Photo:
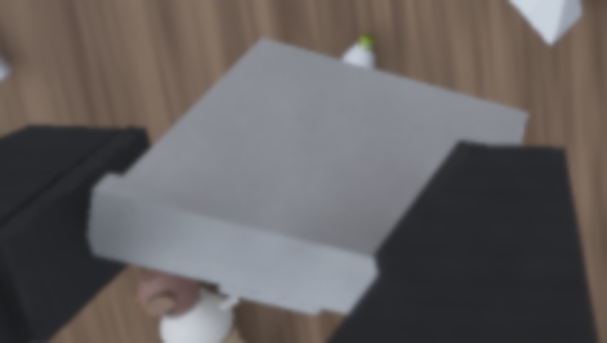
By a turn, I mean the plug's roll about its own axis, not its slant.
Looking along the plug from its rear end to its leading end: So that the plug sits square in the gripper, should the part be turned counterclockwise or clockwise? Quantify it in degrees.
counterclockwise, 19°
